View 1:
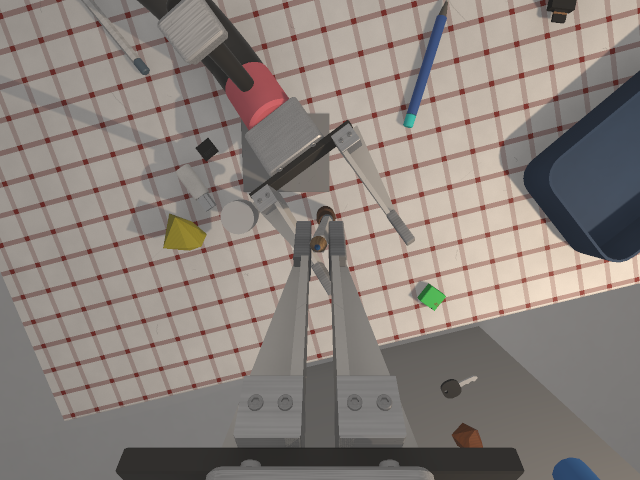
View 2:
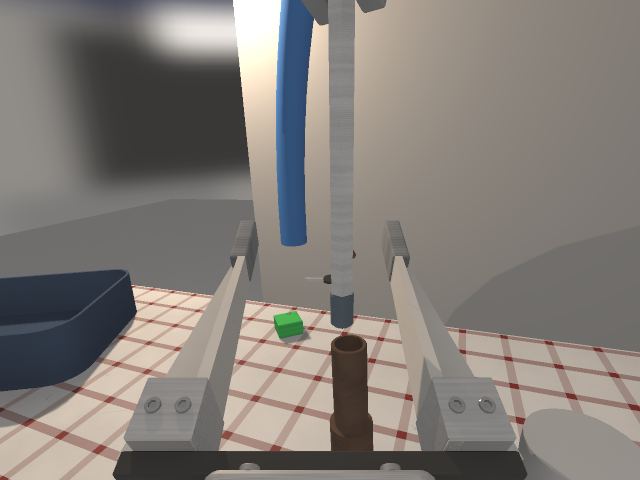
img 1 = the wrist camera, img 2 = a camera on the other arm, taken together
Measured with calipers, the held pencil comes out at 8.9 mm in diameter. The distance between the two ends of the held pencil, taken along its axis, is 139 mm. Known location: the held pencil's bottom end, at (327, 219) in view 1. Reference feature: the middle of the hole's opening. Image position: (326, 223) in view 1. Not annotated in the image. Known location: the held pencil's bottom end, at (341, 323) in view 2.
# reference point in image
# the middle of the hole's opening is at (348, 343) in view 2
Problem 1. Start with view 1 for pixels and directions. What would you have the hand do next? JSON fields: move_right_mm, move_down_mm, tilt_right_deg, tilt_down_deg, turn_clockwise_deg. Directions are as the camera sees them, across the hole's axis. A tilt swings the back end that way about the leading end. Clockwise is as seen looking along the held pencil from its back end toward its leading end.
{"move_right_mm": -0.2, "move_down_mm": 4.2, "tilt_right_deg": 3, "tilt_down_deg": 1, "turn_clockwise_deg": 0}
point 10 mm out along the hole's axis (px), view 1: (327, 224)
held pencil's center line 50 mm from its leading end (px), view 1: (325, 226)
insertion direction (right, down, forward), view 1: [0.00, -0.17, 0.99]
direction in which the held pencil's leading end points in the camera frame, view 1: [0.05, -0.15, 0.99]
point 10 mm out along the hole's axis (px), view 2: (348, 321)
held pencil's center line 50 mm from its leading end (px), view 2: (341, 196)
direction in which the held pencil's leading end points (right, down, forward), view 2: [0.02, 0.95, 0.31]
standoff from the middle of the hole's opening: 10.7 mm
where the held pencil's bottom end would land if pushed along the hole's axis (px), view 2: (342, 348)
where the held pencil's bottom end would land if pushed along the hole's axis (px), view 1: (327, 218)
